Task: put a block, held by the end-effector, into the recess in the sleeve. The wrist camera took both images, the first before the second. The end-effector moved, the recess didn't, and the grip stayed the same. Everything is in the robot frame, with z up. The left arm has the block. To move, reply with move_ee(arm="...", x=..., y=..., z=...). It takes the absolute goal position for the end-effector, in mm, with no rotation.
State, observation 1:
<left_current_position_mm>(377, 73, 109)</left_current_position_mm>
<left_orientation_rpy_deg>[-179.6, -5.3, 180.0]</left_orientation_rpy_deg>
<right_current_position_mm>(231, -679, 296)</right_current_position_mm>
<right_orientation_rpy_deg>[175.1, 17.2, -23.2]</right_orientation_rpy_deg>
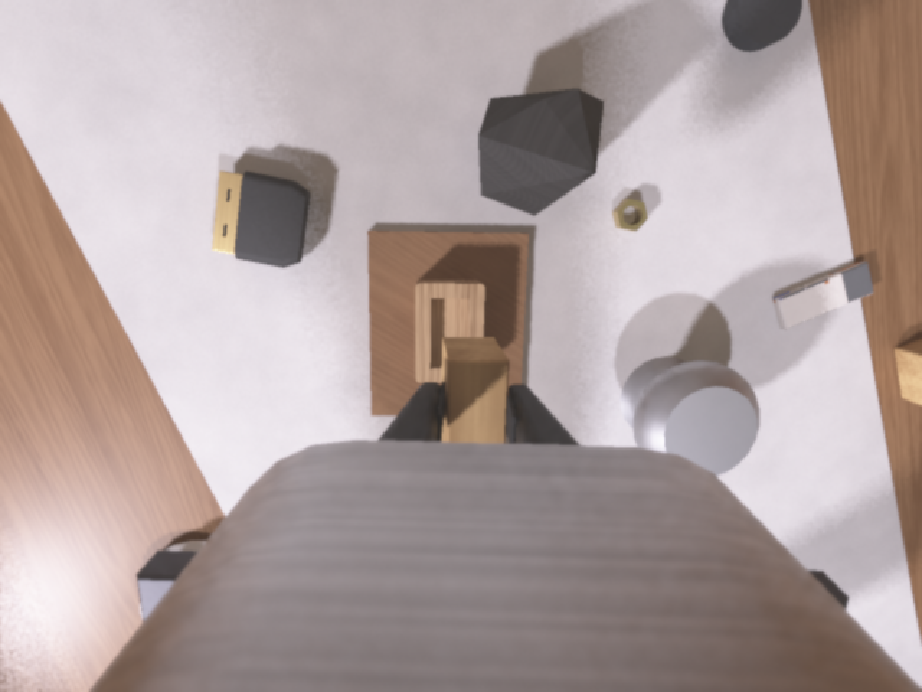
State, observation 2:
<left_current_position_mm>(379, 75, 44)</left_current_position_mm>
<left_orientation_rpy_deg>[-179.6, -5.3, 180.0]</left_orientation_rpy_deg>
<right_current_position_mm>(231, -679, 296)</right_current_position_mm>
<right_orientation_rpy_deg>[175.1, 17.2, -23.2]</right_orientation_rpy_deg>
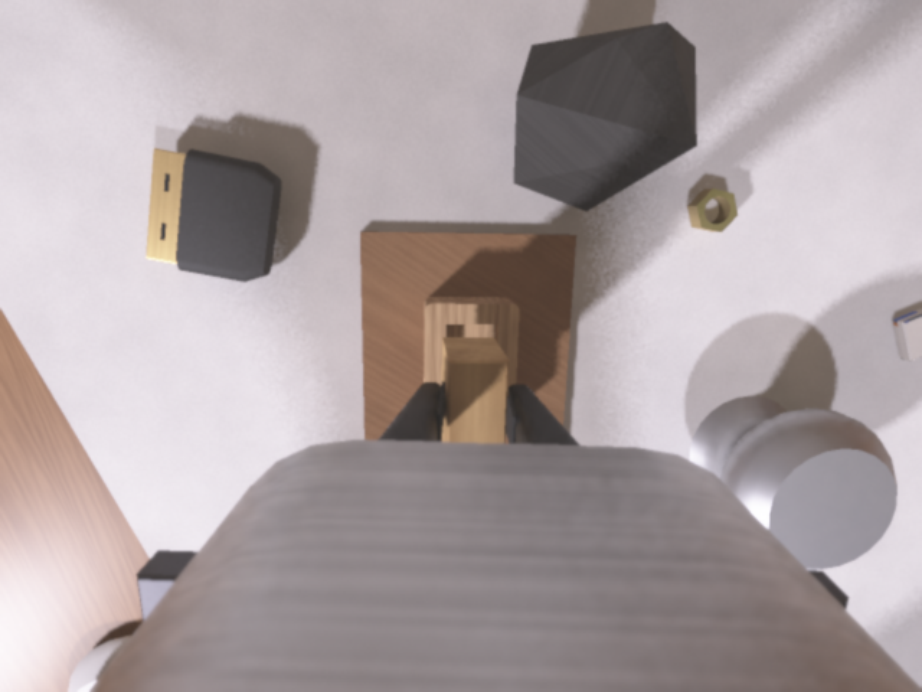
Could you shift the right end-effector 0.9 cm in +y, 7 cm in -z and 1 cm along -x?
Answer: move_ee(arm="right", x=221, y=-670, z=226)
